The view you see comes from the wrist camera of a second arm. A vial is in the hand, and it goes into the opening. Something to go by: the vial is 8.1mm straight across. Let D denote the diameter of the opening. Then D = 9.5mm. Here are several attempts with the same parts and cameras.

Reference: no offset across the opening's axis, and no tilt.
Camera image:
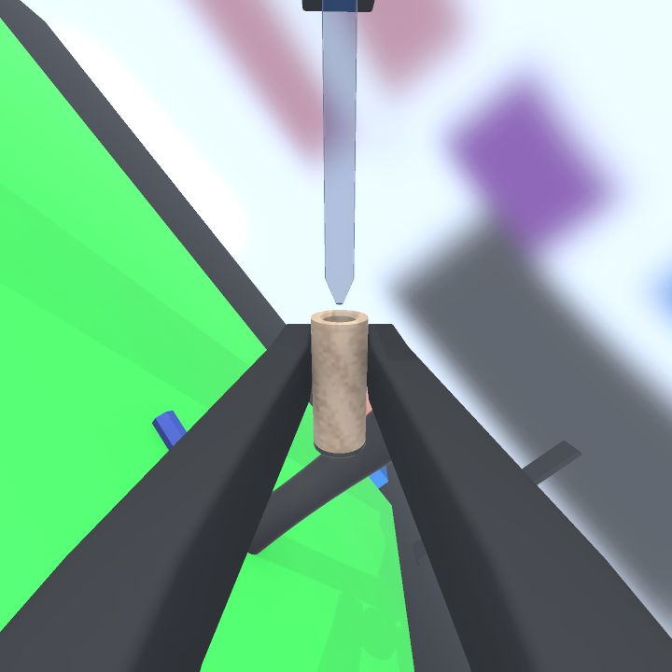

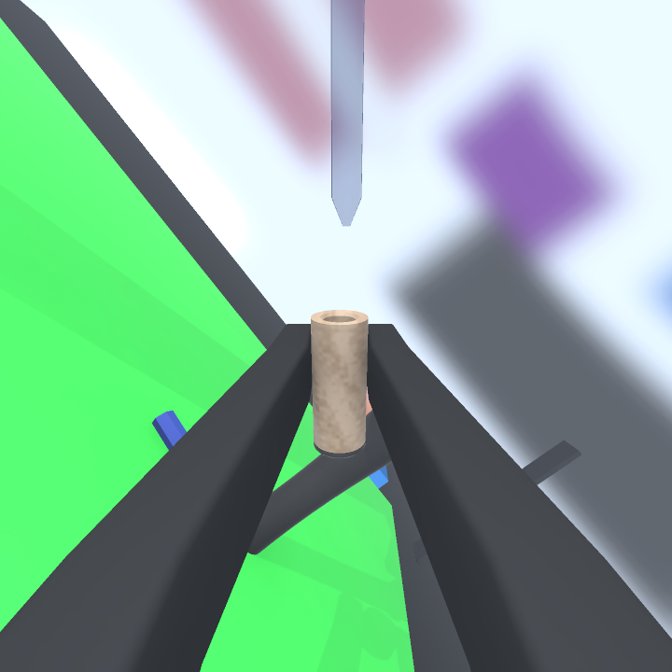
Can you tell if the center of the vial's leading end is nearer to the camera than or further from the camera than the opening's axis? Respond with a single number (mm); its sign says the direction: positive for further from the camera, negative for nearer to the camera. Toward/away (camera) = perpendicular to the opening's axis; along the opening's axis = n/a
2.2
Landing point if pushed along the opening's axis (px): (345, 314)
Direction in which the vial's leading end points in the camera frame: [0.00, 0.96, 0.27]

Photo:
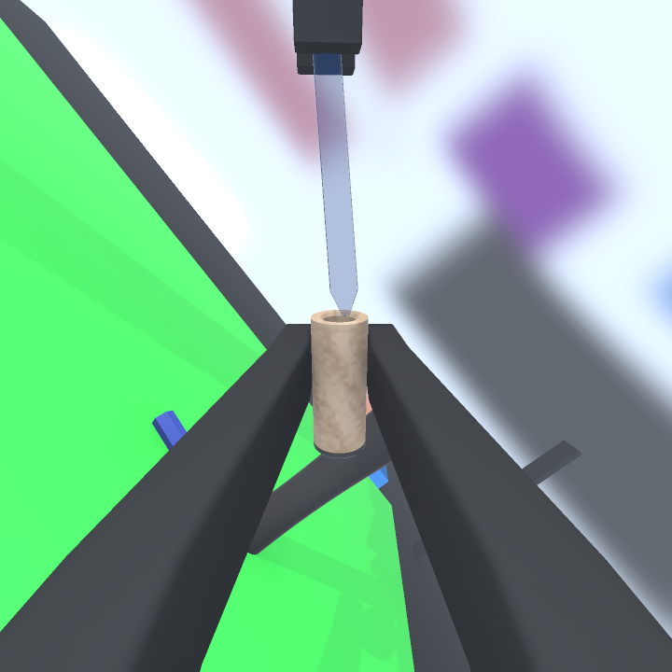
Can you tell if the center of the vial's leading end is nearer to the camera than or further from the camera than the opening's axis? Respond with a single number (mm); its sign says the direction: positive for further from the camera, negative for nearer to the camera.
-0.3
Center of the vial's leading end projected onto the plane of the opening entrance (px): (345, 317)
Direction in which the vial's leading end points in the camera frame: [0.07, 1.00, 0.01]

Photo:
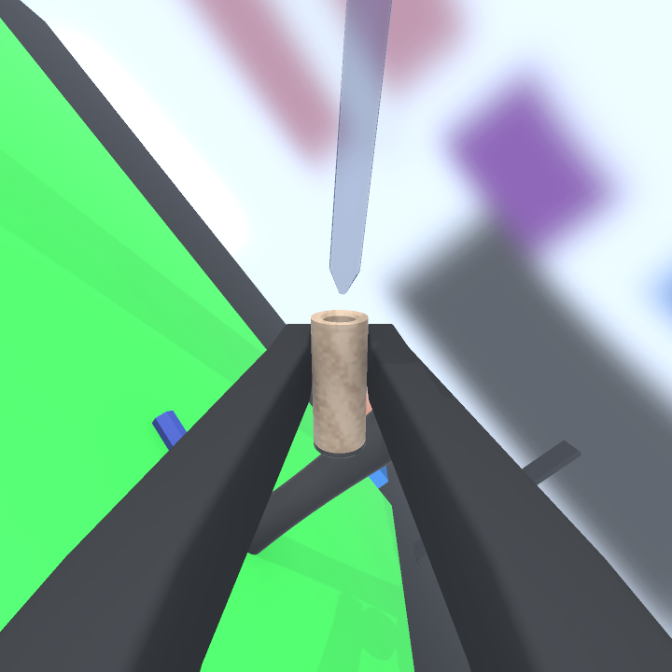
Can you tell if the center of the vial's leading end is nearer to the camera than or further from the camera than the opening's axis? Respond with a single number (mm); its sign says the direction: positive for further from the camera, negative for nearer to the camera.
-3.7
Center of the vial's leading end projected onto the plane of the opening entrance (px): (342, 320)
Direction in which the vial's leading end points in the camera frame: [-0.08, 0.78, 0.63]
